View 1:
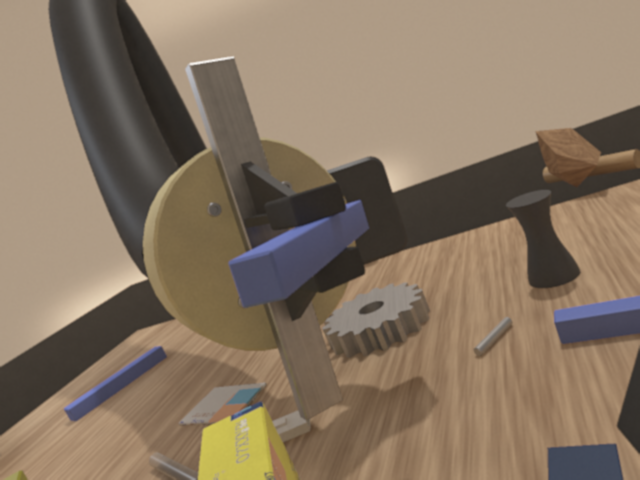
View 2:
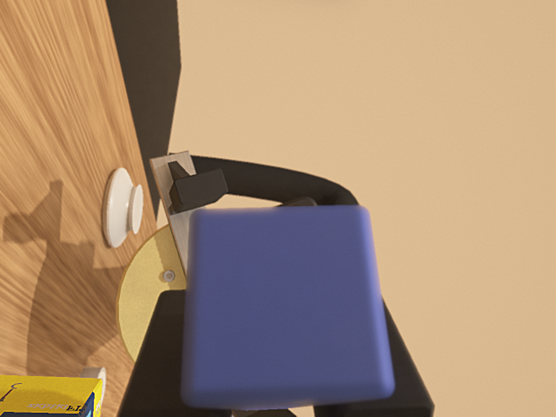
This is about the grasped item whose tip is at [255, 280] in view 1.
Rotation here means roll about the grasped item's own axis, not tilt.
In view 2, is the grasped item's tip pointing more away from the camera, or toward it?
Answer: Away
